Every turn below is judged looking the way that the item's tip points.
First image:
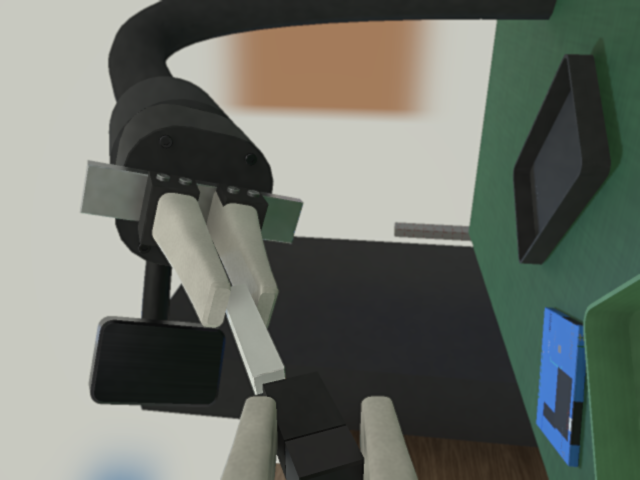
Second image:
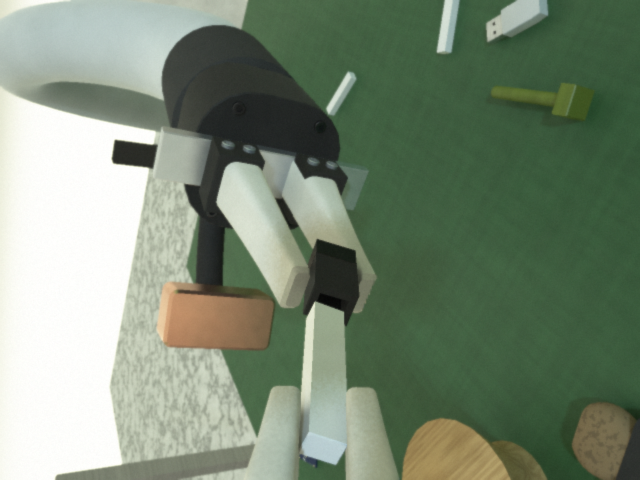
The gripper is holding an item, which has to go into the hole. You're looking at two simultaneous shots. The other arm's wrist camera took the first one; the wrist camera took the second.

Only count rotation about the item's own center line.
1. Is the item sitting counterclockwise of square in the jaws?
no
